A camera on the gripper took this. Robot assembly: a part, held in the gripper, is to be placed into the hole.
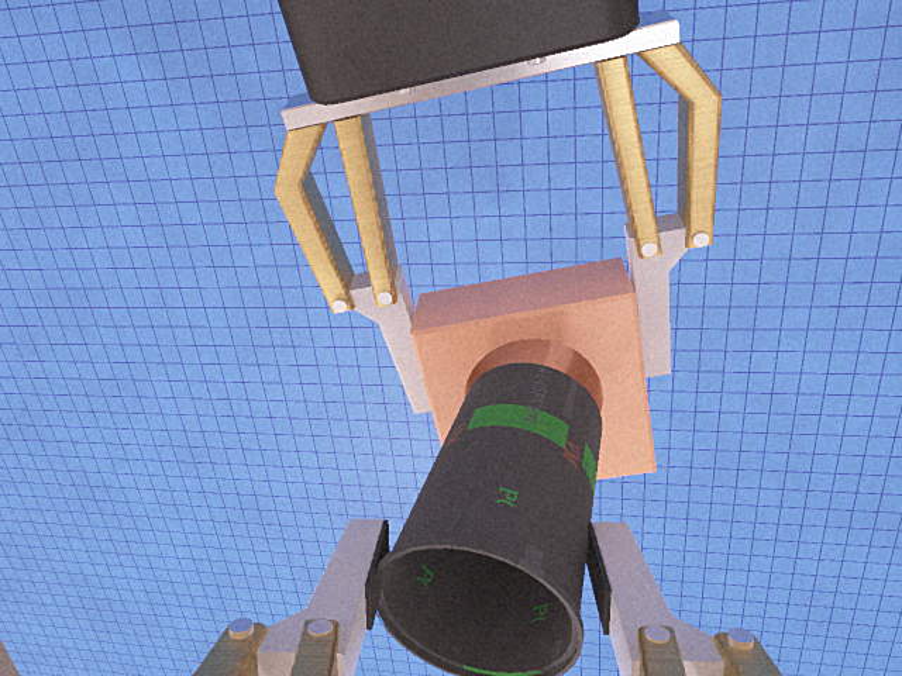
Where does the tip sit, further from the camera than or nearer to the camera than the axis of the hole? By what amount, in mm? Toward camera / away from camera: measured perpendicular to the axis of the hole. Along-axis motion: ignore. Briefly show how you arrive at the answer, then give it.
Tip at (531, 419), hole at (532, 400)
Gap along the axis ≈ 14.6 mm
Pushed straight in, it lands at (530, 394)
Its miss has a component of 5.9 px nearer to the camera
Scale that way ≈ 2.67 px/mm
Offset = 5.9 / 2.67 = 2.2 mm
=> Nearer, 2.2 mm
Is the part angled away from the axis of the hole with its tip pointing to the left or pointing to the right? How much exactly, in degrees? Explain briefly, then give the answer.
Tip at (531, 419)
50 mm back along its center line: (494, 546)
If it were straight, that would be at (538, 531)
The difference has a component of 45.2 px to the left
At about 4.06 px/mm, that's 45.2 / 4.06 = 11.1 mm
Its rear end leans asin(11.1 / 50) = 13° that way, so its tip points to the right
=> Right, 13°
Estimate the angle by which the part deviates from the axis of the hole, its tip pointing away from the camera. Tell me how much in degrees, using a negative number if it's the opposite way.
-7
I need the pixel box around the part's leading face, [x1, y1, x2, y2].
[465, 362, 602, 470]
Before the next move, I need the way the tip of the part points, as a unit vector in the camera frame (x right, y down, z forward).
[0.27, -0.56, 0.78]
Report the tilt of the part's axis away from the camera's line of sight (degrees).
41°
